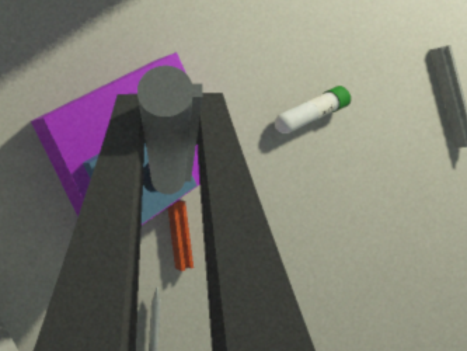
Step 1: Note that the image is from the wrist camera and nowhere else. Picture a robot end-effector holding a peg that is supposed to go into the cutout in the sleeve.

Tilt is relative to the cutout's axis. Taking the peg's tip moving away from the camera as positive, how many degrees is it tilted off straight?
31°

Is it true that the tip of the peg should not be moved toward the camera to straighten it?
No

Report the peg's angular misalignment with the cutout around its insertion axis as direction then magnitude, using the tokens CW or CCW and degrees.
CW 32

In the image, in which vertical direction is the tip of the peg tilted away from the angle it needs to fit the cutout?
Down

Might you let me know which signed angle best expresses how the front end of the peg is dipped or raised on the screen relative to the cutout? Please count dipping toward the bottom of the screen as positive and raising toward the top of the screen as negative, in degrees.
+14°
